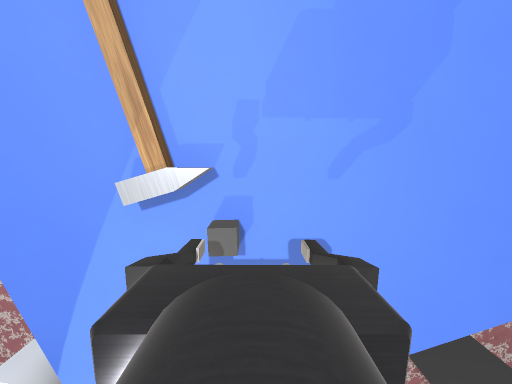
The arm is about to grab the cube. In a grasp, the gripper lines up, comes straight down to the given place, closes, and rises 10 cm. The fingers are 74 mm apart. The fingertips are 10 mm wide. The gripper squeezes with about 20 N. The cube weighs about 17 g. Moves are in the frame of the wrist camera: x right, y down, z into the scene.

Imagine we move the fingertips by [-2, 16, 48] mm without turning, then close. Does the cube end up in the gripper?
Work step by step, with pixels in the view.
Open fingertips: [214, 249] and [288, 249]
Their height above the table: 9 mm
Way in: a finger hits the cube at [210, 256].
Answer: No
